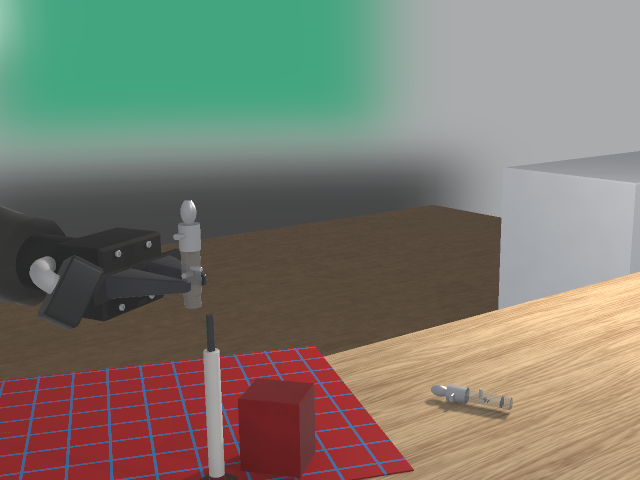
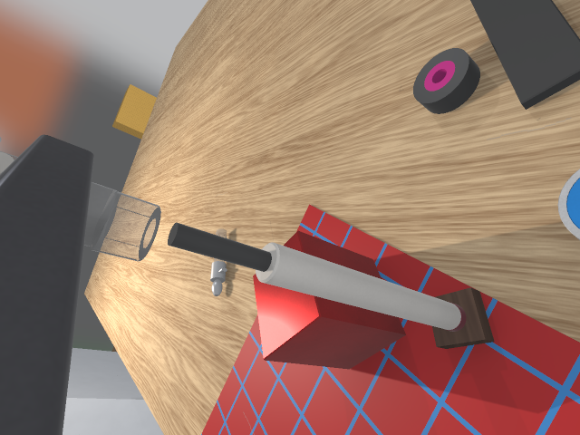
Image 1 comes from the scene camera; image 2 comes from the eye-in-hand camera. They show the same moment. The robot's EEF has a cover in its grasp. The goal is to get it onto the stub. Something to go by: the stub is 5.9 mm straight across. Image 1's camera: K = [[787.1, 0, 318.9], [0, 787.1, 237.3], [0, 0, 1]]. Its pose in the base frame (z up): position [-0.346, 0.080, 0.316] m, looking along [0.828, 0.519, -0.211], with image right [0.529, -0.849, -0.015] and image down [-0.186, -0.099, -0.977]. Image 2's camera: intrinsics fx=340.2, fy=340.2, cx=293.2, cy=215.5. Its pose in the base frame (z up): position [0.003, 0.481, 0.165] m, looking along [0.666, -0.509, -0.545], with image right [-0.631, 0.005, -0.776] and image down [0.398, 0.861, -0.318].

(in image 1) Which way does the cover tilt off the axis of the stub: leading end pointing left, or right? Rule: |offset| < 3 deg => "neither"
neither
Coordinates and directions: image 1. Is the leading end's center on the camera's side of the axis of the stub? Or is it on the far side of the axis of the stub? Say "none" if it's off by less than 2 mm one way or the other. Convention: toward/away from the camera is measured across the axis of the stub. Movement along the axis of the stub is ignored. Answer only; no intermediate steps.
camera's side
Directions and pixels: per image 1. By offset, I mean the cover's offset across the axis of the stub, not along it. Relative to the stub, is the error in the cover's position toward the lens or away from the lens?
Toward the lens
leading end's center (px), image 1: (193, 306)
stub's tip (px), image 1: (209, 314)
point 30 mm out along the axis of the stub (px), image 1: (207, 274)
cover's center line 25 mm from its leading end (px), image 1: (191, 273)
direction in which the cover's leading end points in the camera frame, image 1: [0.01, 0.98, 0.21]
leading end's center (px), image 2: (149, 233)
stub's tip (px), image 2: (172, 233)
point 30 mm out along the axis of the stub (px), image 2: (24, 189)
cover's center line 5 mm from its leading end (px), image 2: (123, 225)
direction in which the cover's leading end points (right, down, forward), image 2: [0.78, 0.32, 0.55]
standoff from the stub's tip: 7.8 mm
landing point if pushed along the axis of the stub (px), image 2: (185, 243)
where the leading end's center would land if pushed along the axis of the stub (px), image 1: (193, 316)
